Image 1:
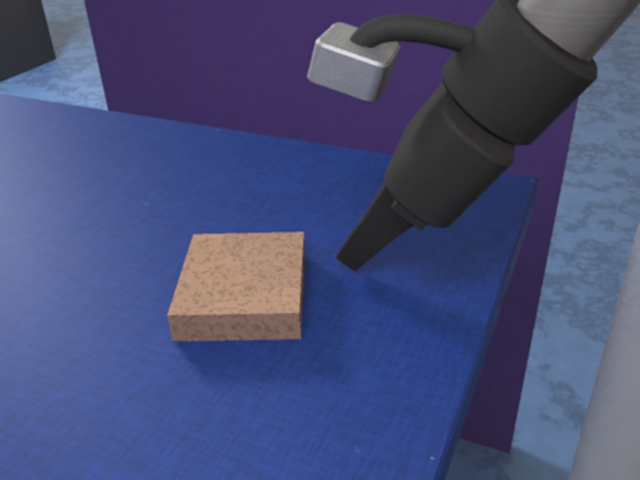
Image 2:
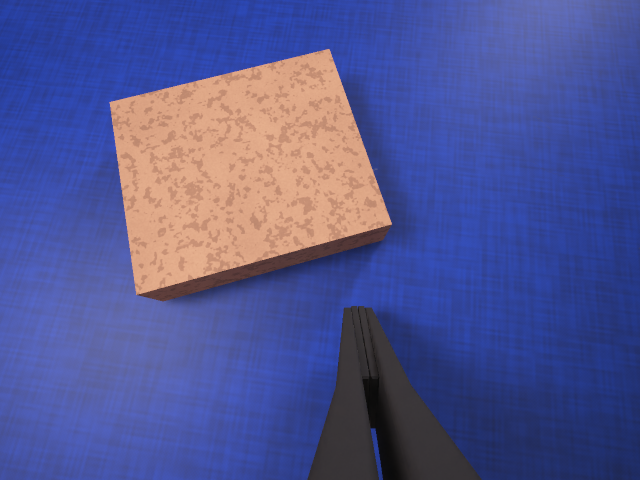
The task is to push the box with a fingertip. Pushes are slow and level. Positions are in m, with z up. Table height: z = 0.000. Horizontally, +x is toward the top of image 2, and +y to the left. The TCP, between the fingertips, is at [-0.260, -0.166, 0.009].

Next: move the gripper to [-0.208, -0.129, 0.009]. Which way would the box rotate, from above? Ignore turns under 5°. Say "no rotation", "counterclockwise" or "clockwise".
no rotation

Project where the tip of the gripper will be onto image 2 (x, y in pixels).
[262, 195]

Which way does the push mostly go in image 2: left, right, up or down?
up
